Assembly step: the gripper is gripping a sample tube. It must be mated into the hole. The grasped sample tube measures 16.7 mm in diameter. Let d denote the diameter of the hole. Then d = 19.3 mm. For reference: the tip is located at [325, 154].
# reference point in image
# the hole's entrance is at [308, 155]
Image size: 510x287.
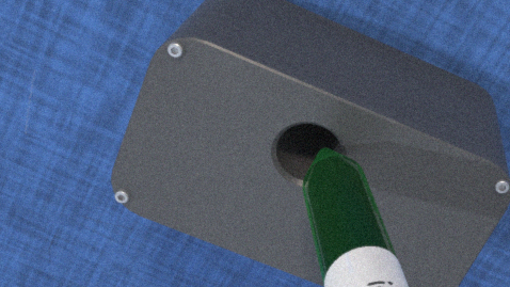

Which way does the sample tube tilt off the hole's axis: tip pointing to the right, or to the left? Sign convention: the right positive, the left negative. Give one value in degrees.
-16

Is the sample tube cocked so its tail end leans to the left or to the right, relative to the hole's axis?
right

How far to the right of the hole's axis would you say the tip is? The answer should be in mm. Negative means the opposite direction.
4.4

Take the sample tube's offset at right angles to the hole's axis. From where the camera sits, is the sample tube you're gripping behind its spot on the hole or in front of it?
In front

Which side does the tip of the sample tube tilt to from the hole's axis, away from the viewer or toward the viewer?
away

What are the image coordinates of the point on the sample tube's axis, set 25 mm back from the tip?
[340, 205]

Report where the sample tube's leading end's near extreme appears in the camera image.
[326, 147]

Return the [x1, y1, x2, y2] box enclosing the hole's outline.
[275, 125, 342, 183]

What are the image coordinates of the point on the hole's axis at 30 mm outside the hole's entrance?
[288, 220]

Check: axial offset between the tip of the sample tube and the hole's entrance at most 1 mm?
yes

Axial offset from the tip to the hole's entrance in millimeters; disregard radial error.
0.8 mm

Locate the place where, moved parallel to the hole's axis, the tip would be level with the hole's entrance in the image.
[325, 152]
